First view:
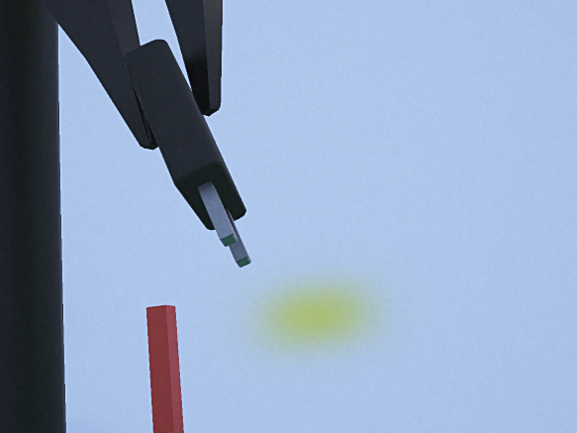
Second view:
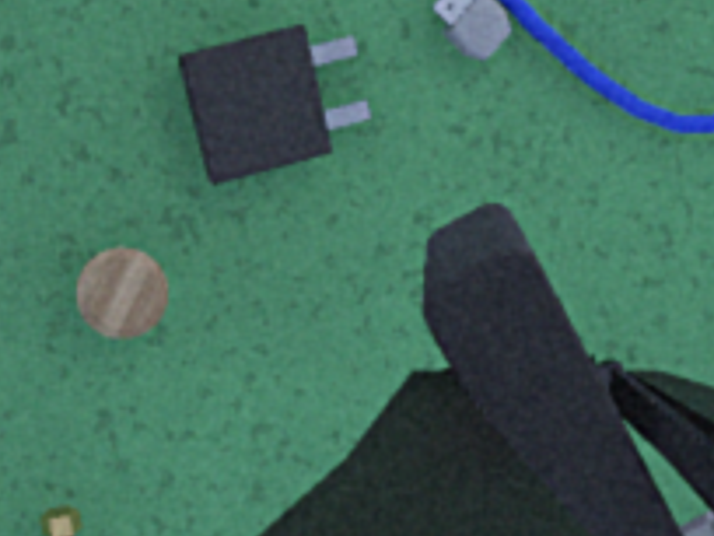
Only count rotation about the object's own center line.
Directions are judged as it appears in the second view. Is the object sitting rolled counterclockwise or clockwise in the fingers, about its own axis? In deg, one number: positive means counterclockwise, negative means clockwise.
30

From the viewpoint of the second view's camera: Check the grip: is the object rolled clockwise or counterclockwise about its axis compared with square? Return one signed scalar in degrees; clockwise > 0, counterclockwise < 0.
-30

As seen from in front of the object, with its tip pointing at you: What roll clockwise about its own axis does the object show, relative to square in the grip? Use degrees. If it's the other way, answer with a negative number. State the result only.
30

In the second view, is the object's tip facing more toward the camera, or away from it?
Away
